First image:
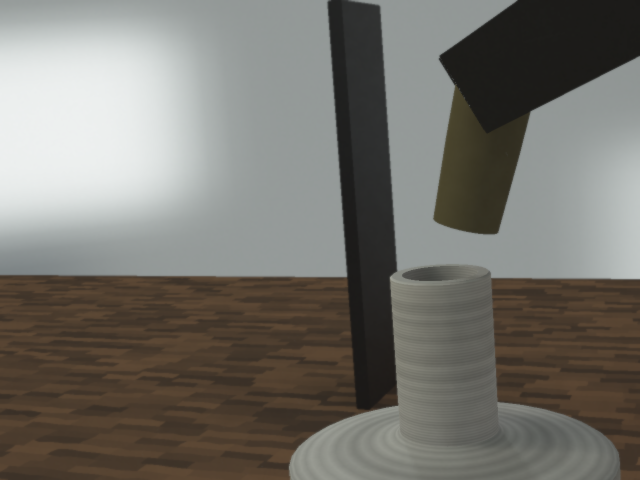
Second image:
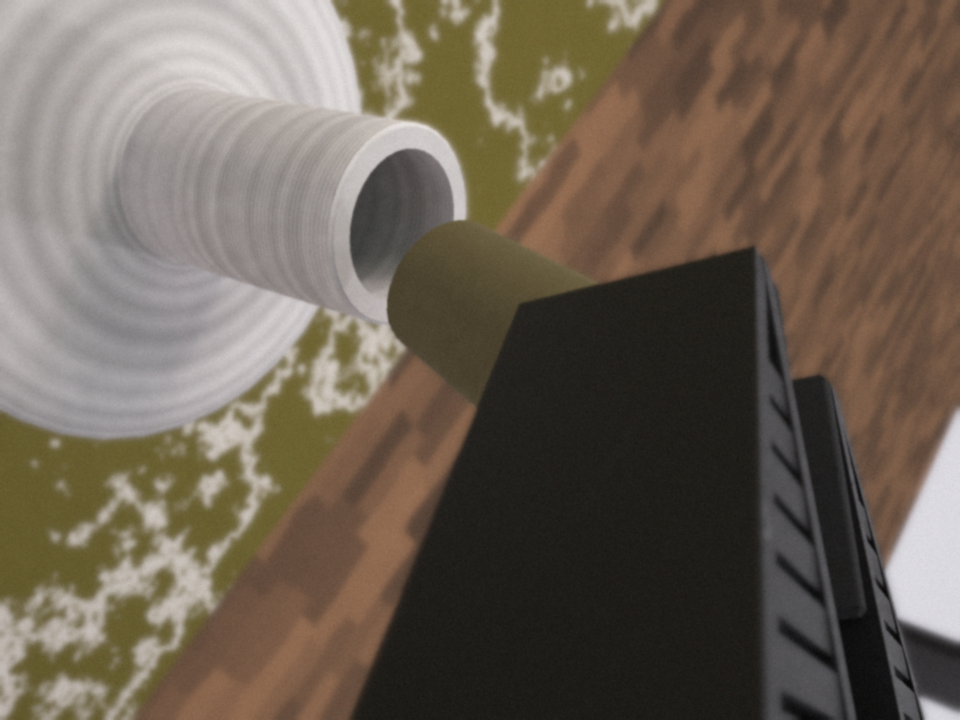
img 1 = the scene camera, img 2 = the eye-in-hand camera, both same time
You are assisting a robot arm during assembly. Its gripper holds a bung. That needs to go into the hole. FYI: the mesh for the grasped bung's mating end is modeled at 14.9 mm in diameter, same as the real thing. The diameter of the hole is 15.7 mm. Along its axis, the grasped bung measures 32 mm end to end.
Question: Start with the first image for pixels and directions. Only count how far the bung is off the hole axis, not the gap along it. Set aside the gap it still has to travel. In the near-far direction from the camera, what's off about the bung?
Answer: It's too near the camera.

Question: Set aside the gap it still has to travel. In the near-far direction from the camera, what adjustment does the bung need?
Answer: Move it farther from the camera.

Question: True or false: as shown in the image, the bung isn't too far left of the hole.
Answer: True

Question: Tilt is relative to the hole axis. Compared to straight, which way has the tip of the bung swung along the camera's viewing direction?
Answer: Away from the camera

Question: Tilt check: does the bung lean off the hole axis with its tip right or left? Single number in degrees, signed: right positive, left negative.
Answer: -15

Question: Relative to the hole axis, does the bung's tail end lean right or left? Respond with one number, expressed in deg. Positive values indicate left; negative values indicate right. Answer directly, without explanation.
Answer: -15
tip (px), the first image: (465, 225)
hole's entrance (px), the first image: (439, 273)
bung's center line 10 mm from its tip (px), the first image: (476, 177)
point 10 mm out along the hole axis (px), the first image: (437, 225)
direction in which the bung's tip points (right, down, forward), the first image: [-0.17, 0.96, 0.22]
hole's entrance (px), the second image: (404, 226)
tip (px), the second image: (445, 287)
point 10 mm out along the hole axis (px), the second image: (482, 245)
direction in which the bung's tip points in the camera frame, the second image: [-0.63, -0.45, 0.63]
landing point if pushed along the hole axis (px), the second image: (367, 265)
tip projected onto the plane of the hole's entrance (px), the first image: (468, 274)

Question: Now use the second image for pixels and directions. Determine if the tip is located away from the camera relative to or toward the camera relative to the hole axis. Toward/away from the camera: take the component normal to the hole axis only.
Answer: toward
